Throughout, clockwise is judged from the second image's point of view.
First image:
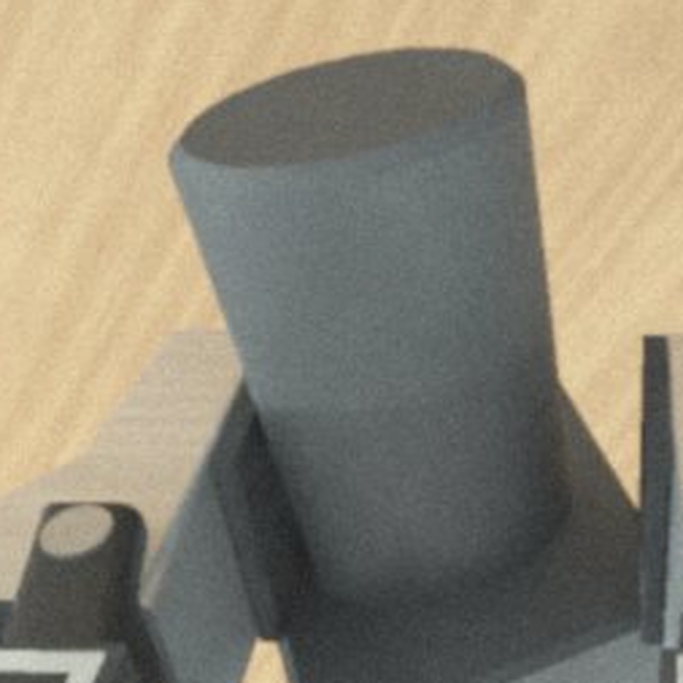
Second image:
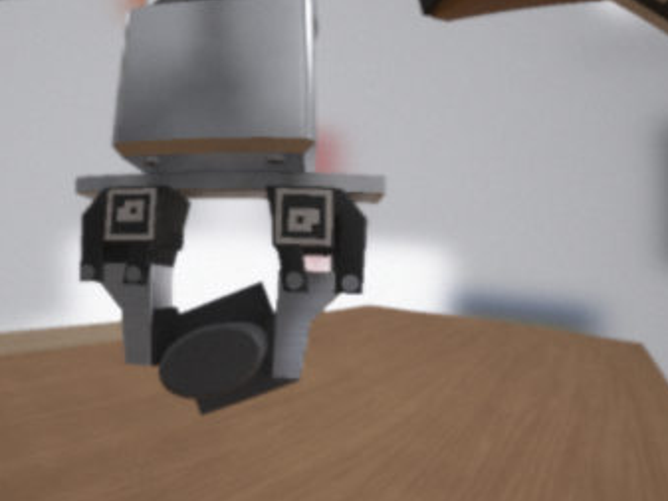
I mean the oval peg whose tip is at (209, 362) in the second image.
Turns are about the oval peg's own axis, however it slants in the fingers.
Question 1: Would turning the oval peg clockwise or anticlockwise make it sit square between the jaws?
clockwise
